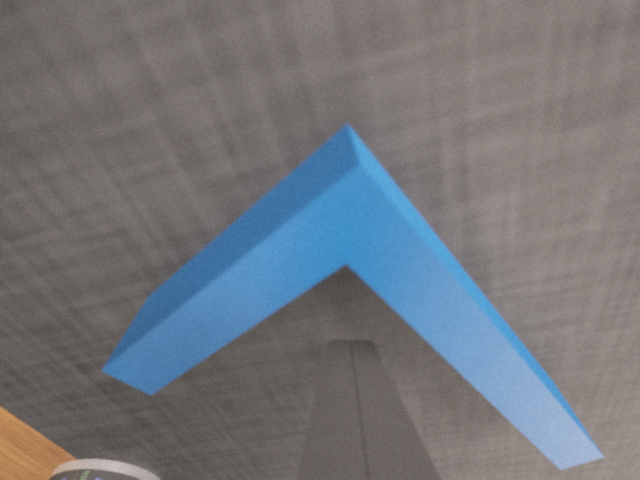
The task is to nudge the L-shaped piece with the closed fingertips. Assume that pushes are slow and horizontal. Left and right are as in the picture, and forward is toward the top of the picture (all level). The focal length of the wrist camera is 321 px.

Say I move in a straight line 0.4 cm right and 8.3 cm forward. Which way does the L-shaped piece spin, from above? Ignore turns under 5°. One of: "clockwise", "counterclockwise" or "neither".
clockwise
